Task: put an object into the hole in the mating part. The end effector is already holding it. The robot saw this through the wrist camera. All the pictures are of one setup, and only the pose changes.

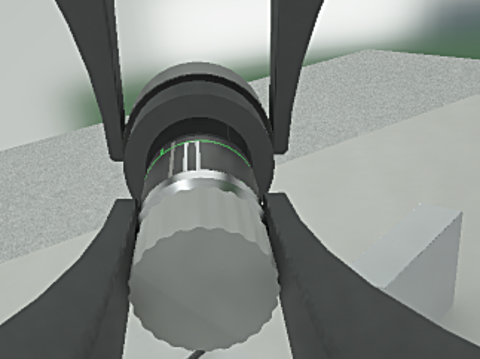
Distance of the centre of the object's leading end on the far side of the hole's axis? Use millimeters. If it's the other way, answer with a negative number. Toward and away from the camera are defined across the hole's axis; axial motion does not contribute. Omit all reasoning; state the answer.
0.0
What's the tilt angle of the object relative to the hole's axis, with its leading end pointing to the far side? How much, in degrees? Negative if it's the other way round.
0
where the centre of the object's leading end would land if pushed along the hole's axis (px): (199, 169)
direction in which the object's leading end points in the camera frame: [-0.01, -0.46, 0.89]

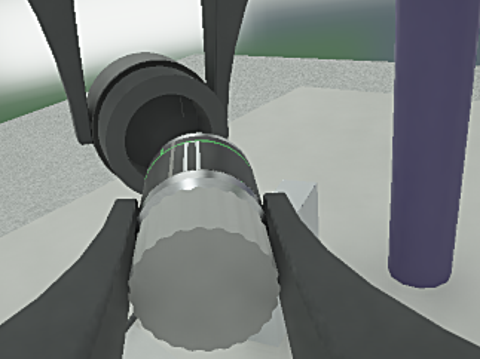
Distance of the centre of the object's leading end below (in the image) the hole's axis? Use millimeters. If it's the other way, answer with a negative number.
-0.2
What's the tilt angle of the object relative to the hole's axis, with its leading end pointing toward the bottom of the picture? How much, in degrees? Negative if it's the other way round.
-1
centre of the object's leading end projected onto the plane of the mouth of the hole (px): (161, 139)
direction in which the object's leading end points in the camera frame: [-0.01, -0.46, 0.89]

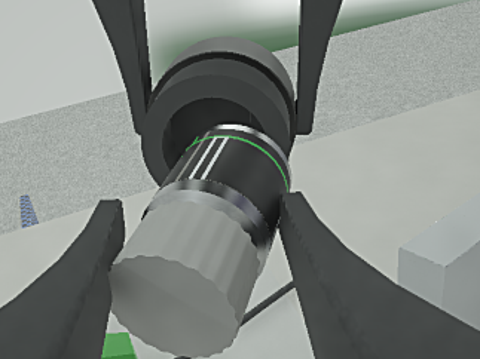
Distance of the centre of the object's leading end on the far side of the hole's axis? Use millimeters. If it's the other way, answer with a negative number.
-1.3
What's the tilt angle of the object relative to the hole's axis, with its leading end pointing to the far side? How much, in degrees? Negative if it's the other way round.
-8
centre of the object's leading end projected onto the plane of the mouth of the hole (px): (242, 149)
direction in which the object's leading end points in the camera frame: [0.33, -0.59, 0.74]
